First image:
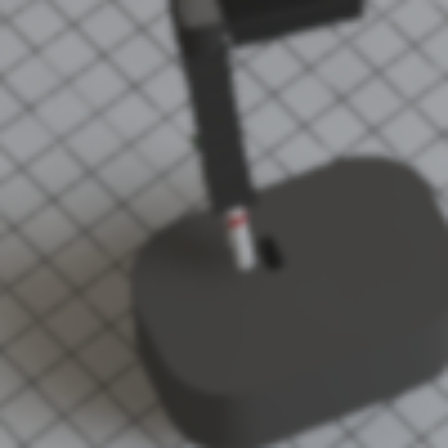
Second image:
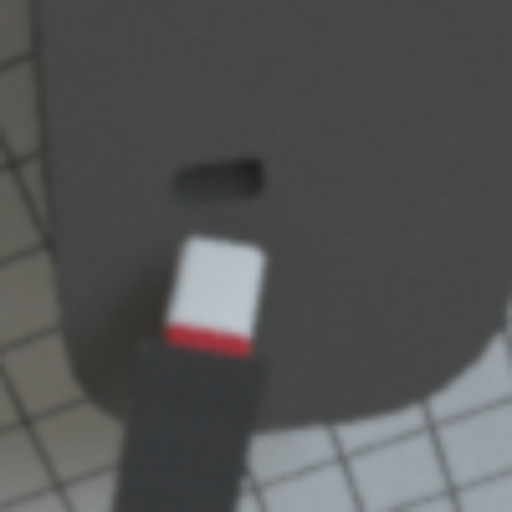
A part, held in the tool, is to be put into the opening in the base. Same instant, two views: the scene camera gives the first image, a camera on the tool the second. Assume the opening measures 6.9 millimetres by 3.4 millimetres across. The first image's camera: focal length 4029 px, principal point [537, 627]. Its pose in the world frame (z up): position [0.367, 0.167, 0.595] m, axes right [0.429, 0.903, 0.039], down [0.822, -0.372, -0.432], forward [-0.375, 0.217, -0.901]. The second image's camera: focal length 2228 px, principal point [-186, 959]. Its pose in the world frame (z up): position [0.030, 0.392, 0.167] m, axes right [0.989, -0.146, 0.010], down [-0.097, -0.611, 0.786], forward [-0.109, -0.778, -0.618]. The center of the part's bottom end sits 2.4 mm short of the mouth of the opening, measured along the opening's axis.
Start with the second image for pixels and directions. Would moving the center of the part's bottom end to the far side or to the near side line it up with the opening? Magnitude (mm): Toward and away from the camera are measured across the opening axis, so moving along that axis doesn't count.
4.7 mm to the near side
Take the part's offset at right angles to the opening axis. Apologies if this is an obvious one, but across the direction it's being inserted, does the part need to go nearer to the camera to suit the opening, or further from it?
nearer
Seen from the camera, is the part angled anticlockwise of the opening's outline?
No
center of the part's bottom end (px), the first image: [242, 255]
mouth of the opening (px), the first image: [269, 253]
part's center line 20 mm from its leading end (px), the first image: [226, 170]
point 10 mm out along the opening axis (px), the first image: [268, 221]
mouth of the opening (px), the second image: [219, 182]
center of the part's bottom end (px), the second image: [221, 257]
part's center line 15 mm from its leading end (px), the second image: [196, 387]
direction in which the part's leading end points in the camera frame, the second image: [0.22, -0.79, 0.57]
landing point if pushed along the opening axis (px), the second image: [218, 238]
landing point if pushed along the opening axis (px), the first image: [242, 263]
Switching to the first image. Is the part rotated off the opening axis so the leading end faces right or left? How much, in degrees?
6° right
